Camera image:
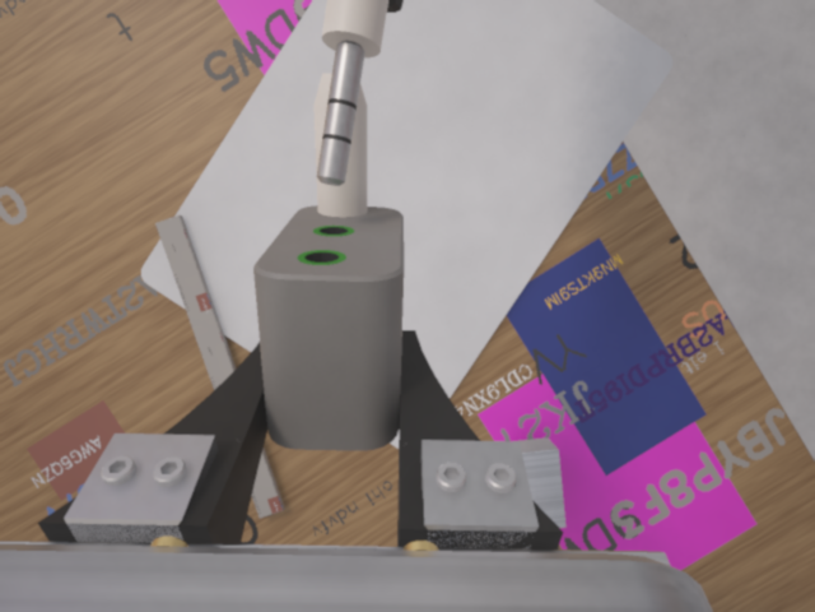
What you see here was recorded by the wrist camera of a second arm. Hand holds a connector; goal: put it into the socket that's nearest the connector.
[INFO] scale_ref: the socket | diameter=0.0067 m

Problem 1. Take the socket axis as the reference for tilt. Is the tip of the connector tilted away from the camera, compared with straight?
No

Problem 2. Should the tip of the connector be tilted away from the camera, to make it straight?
Yes

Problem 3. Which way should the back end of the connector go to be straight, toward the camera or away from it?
Toward the camera, by 18°.

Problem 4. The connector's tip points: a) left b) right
a

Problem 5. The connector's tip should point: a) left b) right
b
